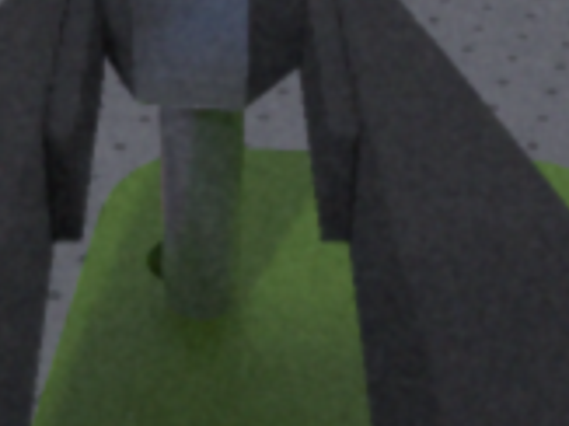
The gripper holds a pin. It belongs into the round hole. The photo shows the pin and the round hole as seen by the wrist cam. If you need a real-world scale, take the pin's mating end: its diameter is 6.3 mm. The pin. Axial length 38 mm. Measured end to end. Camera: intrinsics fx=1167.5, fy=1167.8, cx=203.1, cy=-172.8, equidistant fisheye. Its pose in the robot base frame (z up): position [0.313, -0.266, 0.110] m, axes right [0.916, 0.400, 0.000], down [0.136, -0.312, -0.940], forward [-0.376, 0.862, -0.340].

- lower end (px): (202, 292)
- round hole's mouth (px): (185, 259)
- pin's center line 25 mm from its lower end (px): (201, 30)
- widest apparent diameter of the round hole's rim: 77 px
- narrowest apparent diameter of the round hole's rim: 49 px
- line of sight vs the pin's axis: 47 degrees
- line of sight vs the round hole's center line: 49 degrees
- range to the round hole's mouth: 10.2 cm
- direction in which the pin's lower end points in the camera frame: [0.00, 0.94, 0.34]
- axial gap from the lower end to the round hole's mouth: 1.1 mm
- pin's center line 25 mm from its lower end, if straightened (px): (201, 30)
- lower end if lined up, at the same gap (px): (185, 250)
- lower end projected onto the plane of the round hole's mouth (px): (202, 302)

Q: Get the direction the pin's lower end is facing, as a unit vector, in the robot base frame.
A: [0.00, 0.00, -1.00]

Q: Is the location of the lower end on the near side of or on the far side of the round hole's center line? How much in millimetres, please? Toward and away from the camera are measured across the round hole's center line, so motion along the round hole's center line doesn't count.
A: near side, 5.5 mm

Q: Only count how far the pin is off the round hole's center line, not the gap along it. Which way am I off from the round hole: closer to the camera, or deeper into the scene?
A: Closer to the camera.

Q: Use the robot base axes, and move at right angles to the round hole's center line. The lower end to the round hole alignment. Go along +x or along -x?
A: -x

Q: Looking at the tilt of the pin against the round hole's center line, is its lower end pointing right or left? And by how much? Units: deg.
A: 0 degrees

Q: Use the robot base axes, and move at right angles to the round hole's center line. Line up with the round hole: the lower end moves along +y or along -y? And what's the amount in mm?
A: +y, 4.4 mm

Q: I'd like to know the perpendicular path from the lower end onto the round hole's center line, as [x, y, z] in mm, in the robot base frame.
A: [-3.5, 4.4, 0.0]
